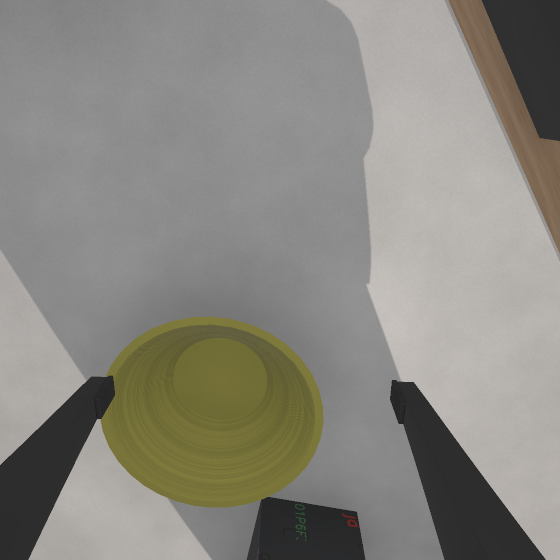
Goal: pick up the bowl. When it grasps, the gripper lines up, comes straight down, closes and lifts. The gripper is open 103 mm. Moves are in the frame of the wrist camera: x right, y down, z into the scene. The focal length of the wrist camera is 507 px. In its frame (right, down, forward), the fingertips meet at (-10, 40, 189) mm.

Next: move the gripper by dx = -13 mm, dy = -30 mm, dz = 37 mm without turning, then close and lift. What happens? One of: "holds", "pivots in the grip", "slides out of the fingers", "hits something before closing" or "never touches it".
slides out of the fingers

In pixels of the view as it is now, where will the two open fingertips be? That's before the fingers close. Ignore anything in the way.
(113, 301) and (343, 305)

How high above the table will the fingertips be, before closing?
10 mm

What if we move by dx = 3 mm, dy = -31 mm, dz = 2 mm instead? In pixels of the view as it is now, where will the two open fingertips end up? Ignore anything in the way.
(123, 302) and (396, 306)

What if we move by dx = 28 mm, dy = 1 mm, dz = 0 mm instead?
(190, 387) and (466, 391)
